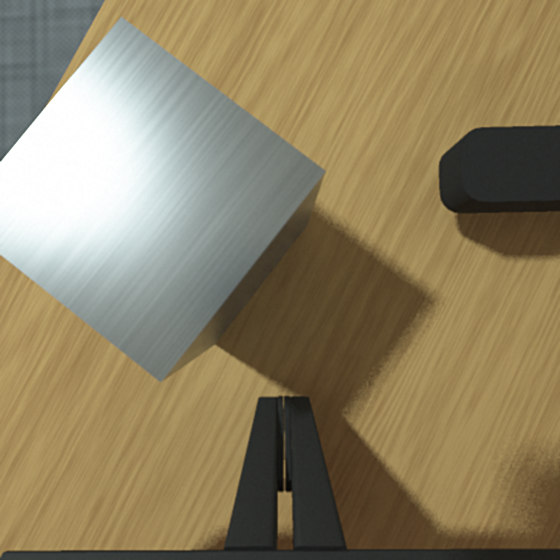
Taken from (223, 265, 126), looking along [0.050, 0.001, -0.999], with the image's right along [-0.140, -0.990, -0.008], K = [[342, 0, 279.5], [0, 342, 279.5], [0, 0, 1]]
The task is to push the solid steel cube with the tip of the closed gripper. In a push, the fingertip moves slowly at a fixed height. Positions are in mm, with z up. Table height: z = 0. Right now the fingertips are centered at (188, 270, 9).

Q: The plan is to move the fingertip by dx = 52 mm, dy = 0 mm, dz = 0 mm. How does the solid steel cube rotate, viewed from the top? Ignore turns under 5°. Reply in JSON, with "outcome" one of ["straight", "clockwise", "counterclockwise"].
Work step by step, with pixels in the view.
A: The push goes from (283, 401) to (263, 249).
In the view, it goes mostly up.
The center of mass is at (180, 223). Projected to the push's height, it's at (196, 234).
The push's line passes right of the center of mass.
Pushing up, right of the center of mass, turns it counterclockwise.
Answer: {"outcome": "counterclockwise"}
